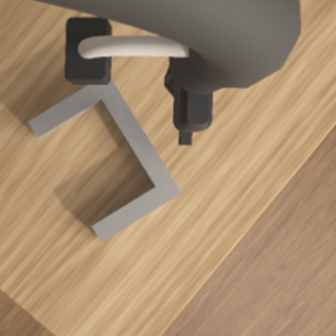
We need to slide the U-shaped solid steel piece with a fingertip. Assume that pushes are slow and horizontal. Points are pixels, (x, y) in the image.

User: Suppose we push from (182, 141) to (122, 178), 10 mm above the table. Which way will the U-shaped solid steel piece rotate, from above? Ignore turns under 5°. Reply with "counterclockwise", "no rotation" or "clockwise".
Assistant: clockwise

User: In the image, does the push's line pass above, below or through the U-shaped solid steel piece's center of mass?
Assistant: Below it

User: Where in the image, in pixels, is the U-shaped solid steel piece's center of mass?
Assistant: (115, 151)

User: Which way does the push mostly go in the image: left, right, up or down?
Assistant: left
